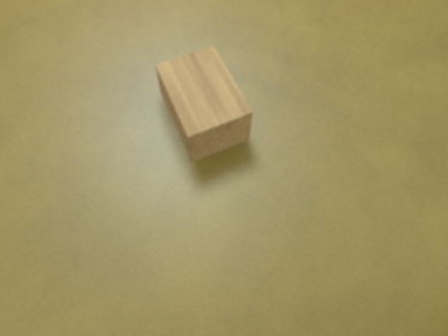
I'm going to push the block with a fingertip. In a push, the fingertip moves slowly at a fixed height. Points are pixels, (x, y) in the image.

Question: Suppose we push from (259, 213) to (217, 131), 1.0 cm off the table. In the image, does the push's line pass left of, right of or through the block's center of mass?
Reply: Through it

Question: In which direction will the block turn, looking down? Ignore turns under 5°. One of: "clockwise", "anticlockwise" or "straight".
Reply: straight
